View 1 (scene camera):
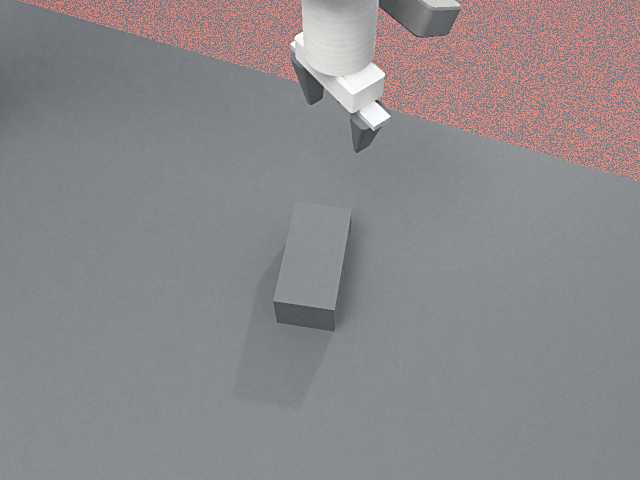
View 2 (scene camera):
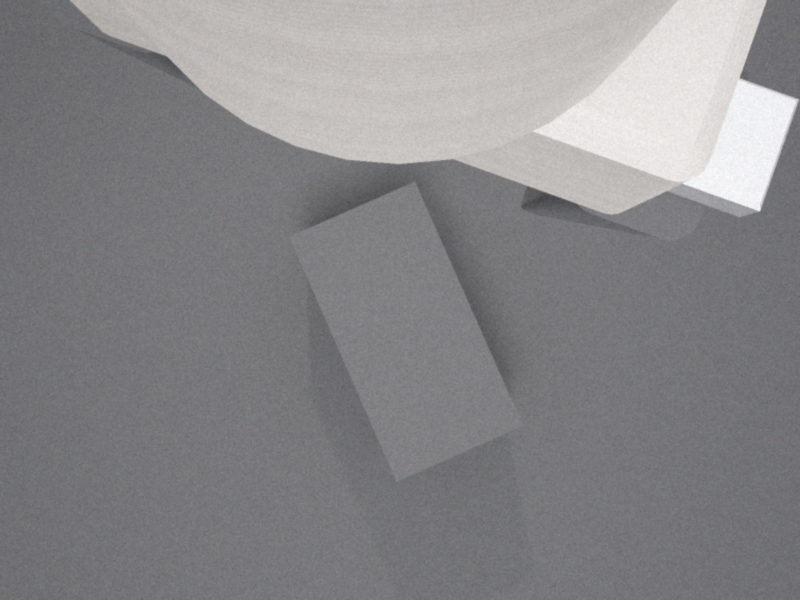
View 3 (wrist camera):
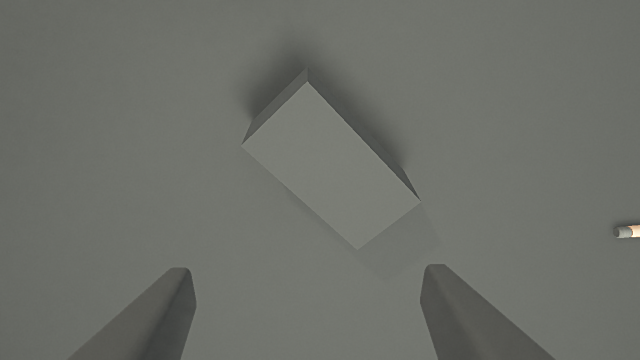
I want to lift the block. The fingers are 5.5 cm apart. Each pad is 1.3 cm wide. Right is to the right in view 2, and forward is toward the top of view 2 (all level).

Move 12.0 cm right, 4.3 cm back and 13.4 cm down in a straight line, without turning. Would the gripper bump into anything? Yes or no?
No
